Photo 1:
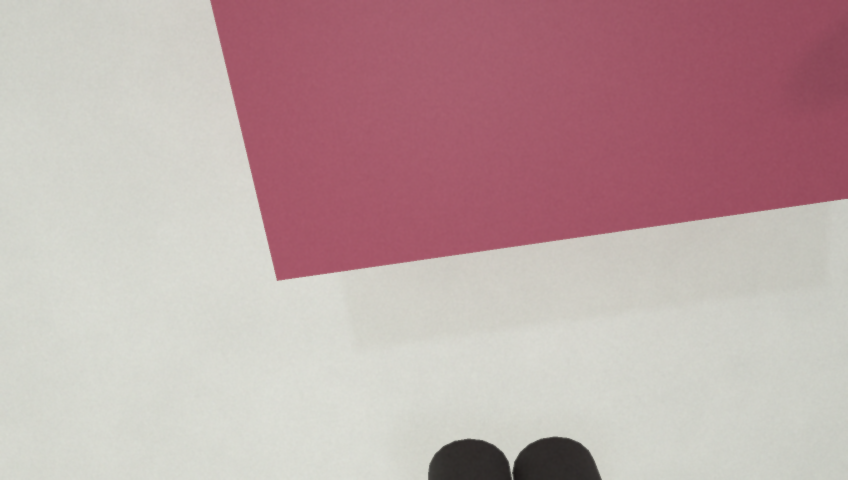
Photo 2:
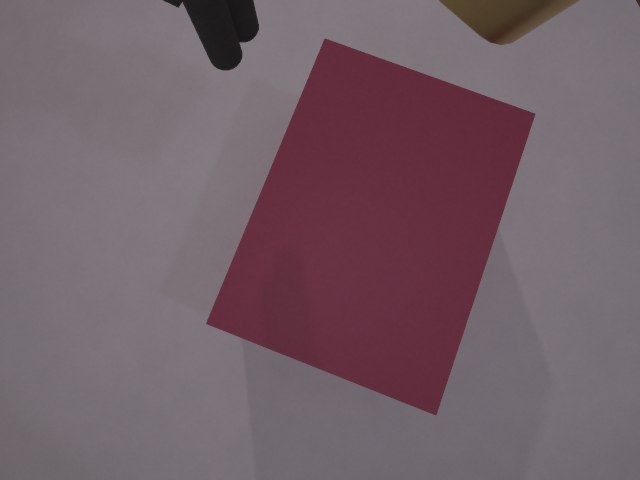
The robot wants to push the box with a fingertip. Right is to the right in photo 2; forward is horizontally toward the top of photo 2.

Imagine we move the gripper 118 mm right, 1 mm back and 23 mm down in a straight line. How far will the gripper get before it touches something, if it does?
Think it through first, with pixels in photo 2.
Path of the gripper's tip: [235, 43] to [506, 76]
Height above the table: 121 mm to 98 mm
Nothing is in the way.
Answer: All the way
